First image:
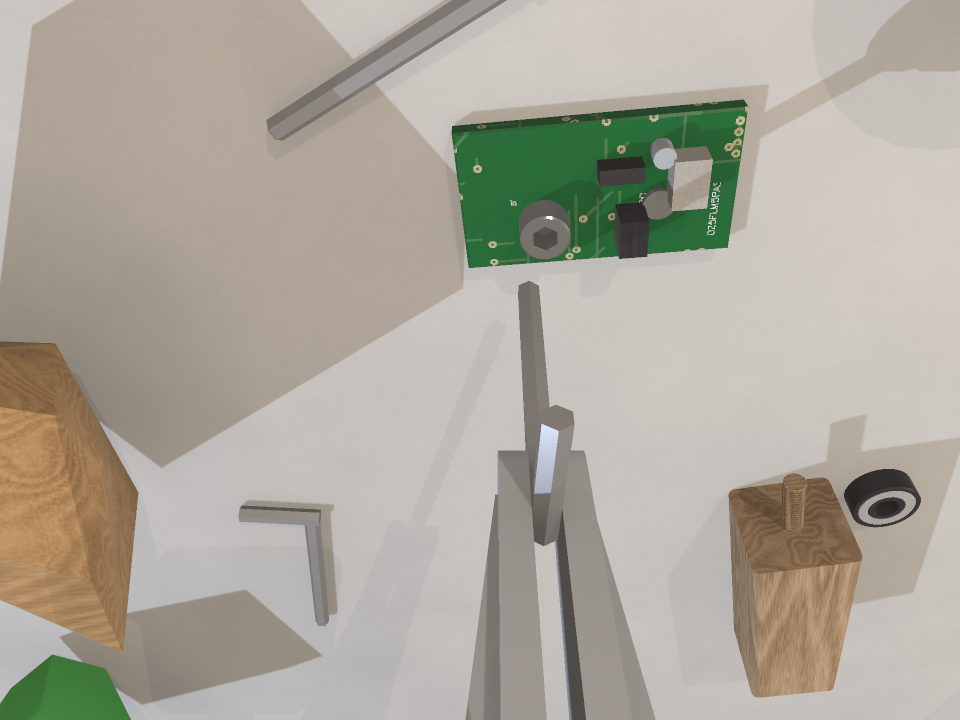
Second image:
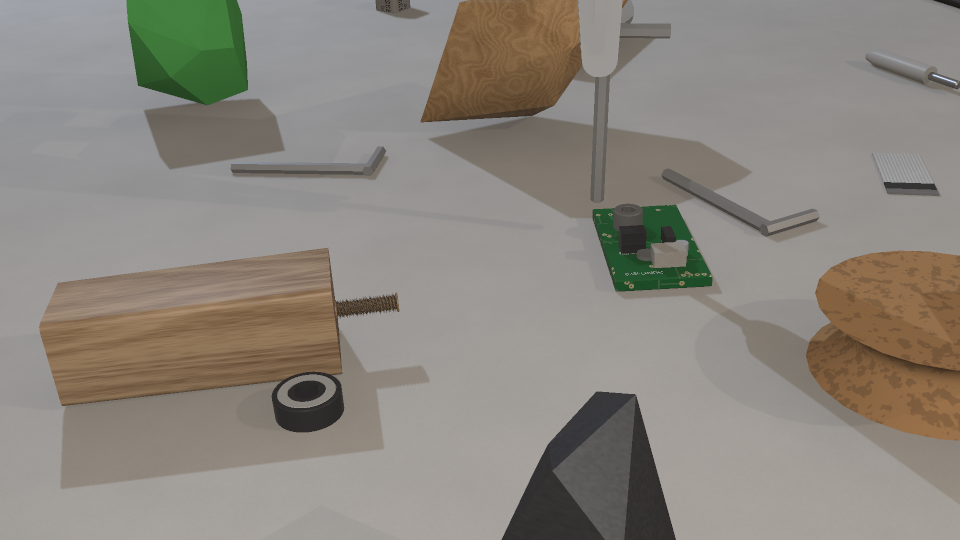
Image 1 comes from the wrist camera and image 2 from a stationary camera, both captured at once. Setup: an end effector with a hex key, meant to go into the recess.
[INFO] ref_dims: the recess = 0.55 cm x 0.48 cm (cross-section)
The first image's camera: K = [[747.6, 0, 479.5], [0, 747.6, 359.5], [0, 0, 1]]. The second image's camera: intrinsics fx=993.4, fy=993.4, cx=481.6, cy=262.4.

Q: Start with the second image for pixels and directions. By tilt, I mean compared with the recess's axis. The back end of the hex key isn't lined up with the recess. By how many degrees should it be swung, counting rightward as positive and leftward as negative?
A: -2°

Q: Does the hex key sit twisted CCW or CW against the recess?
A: It sits twisted 7° CW.

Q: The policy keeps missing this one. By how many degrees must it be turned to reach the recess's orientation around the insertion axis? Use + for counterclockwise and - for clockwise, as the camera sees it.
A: 7°

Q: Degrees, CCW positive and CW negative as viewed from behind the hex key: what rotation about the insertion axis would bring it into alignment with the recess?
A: 7°

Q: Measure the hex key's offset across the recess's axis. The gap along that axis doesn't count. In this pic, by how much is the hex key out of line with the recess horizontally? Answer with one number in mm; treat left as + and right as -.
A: +11 mm

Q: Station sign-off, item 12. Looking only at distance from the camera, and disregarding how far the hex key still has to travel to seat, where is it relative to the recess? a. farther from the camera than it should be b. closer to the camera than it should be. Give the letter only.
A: a

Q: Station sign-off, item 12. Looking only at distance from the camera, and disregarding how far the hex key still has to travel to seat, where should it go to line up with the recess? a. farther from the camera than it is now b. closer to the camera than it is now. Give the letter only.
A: b
